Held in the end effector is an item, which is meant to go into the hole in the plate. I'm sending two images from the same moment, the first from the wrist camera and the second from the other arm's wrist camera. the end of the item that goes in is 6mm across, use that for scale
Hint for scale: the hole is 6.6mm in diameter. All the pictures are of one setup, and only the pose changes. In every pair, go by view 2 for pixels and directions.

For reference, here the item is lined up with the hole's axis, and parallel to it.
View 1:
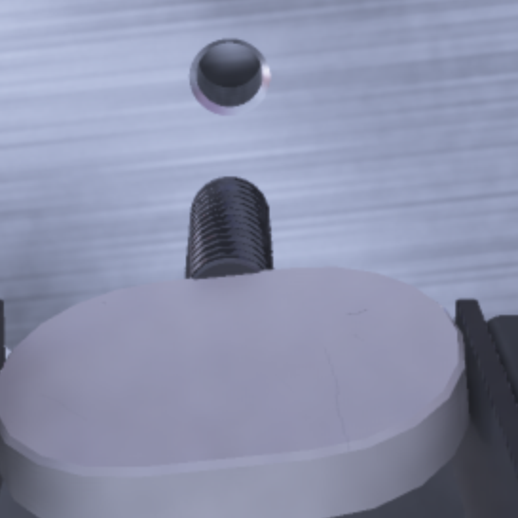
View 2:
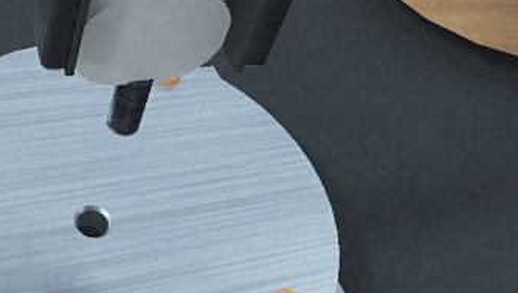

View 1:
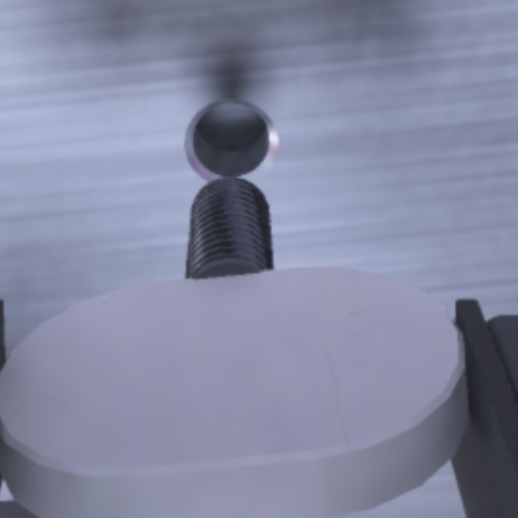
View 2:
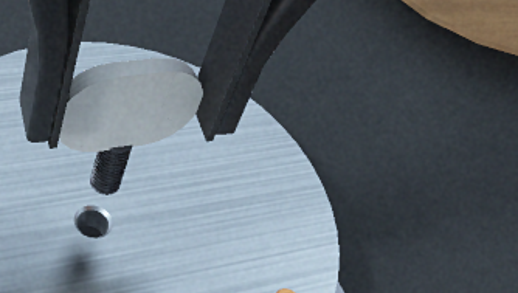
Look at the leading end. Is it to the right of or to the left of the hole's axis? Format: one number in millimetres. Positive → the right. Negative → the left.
0.0
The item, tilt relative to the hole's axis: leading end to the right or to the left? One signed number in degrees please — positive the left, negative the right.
0
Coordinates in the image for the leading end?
(104, 183)
